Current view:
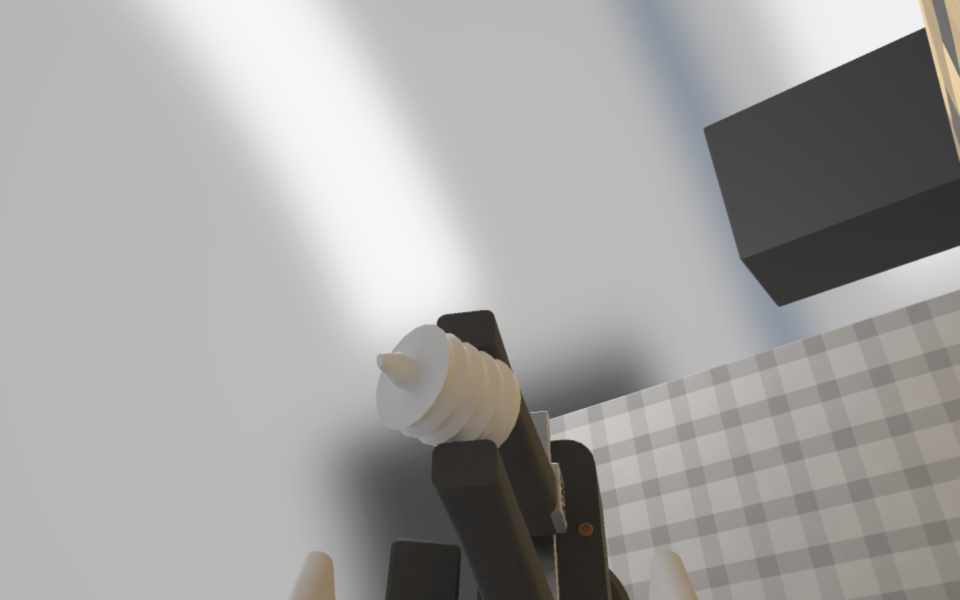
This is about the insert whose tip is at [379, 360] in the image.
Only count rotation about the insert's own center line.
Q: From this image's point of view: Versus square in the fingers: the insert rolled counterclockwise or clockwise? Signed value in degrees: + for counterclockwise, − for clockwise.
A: 17

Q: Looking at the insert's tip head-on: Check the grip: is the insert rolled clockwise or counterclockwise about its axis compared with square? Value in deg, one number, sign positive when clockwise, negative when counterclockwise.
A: -17

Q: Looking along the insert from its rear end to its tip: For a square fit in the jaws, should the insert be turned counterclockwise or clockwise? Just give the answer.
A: Counterclockwise

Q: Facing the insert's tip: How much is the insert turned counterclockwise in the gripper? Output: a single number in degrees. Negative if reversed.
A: 17
